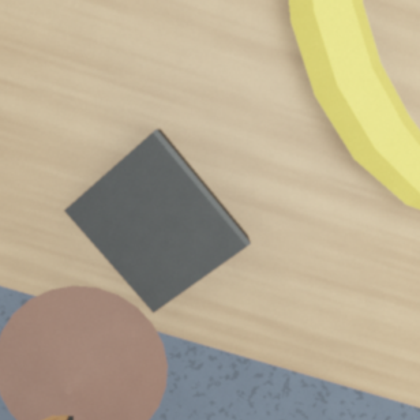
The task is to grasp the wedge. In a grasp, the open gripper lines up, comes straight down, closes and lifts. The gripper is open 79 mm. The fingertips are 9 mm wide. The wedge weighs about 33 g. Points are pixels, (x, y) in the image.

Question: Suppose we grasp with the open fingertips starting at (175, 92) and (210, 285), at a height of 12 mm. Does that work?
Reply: No
